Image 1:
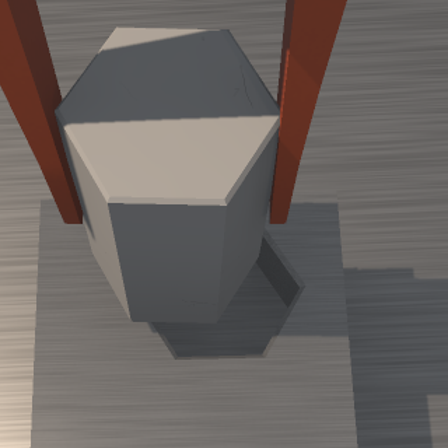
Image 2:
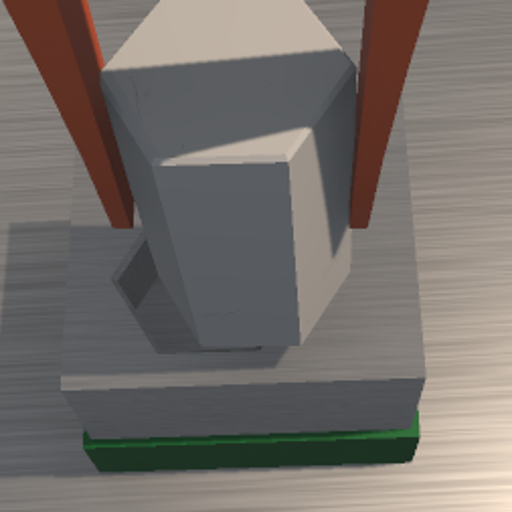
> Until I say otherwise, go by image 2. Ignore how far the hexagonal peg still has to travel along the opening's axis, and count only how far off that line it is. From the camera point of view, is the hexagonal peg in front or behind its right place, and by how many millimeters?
In front, 5 mm
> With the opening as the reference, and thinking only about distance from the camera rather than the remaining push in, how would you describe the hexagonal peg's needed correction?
Further from the camera
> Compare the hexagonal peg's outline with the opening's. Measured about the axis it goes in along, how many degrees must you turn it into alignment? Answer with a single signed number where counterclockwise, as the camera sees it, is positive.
+2 degrees
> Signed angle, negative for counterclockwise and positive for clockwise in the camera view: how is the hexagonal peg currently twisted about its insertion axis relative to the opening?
2°
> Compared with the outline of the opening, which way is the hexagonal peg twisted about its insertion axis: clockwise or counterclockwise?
It's twisted clockwise.
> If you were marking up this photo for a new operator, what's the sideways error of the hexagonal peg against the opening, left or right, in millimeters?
Right, 8 mm
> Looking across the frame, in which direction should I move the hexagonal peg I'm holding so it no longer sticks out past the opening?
To the left.
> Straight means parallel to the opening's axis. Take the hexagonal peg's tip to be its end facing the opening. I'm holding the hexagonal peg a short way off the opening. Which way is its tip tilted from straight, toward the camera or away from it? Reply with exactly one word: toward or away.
toward
